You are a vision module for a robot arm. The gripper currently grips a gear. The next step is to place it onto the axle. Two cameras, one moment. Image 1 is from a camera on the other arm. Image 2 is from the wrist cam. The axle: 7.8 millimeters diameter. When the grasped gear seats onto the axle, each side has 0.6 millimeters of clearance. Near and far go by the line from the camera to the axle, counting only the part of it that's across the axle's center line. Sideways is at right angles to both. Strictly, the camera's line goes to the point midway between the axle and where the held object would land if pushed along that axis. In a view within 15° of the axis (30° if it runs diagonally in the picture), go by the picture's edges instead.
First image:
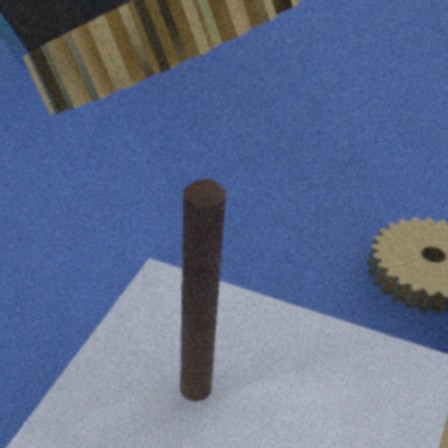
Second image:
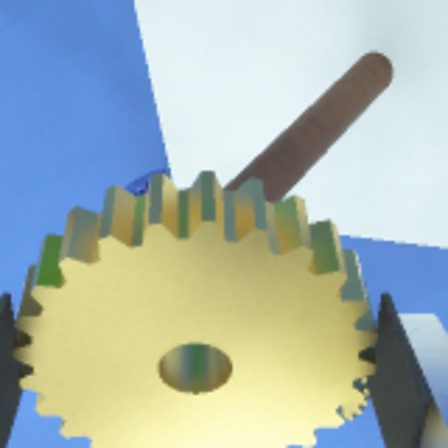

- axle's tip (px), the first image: x=204, y=187
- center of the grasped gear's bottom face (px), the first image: x=174, y=55
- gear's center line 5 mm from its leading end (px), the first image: x=162, y=23
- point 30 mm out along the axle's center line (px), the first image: x=212, y=16
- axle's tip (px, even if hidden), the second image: x=230, y=217
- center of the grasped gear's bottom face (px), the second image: x=195, y=317
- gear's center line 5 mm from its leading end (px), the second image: x=195, y=344
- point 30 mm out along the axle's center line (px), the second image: x=115, y=332
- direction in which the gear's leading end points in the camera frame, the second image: [0.00, -0.73, 0.69]
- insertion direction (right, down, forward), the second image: [0.51, -0.60, 0.61]
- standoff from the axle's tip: 22.2 mm
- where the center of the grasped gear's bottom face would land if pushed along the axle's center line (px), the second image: x=272, y=232
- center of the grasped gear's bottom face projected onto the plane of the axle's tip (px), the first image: x=173, y=173

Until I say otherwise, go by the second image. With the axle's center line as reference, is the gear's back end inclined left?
no

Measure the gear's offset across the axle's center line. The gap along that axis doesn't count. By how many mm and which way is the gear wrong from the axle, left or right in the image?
6.1 mm right

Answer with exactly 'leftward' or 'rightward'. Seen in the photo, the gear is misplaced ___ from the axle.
rightward

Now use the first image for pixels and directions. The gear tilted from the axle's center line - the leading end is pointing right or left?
right
